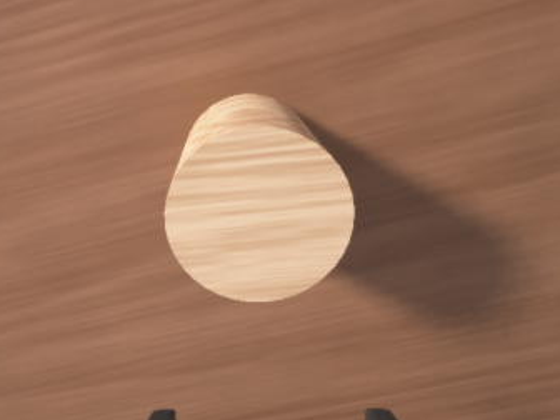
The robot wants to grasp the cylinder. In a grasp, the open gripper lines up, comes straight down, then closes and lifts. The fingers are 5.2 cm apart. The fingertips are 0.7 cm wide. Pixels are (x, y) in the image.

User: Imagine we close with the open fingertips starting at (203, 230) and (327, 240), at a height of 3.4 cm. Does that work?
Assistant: No.
